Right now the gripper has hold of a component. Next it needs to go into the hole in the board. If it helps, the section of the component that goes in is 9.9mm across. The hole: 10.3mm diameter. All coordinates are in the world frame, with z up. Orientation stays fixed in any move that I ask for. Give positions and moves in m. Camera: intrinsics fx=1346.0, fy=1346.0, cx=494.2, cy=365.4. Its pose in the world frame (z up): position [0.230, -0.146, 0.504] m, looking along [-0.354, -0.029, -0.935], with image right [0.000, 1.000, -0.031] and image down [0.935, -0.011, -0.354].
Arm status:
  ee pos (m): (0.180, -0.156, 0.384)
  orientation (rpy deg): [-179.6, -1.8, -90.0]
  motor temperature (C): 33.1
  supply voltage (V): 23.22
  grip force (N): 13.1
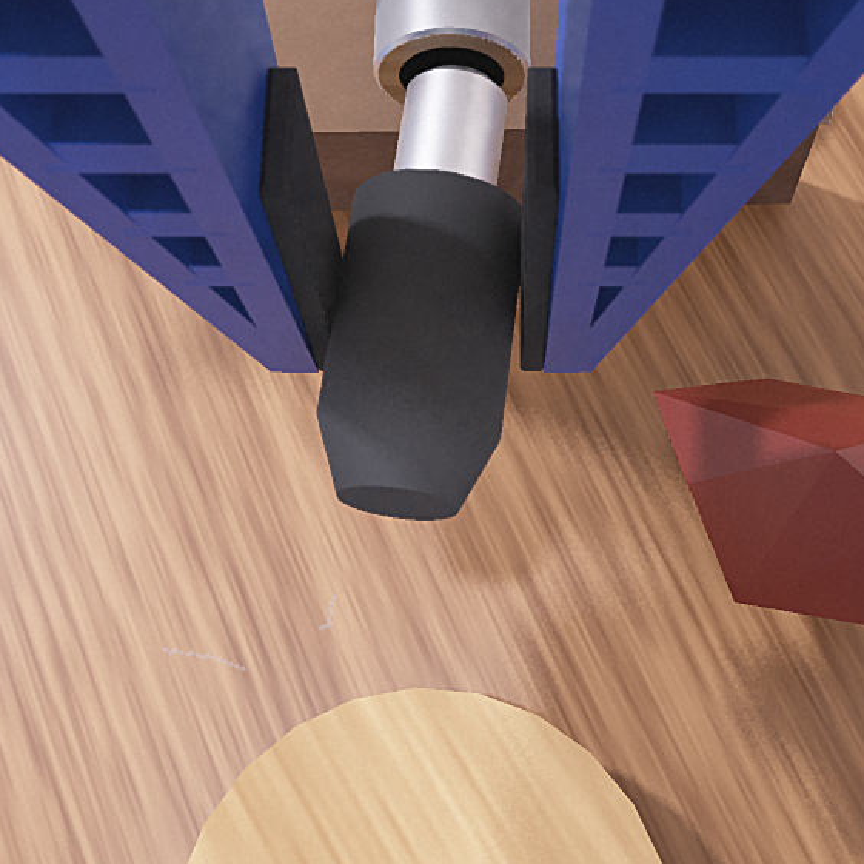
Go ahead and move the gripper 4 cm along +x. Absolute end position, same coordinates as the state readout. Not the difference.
(0.220, -0.156, 0.384)
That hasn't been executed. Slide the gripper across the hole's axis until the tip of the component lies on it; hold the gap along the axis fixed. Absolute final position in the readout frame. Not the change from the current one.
(0.180, -0.157, 0.385)
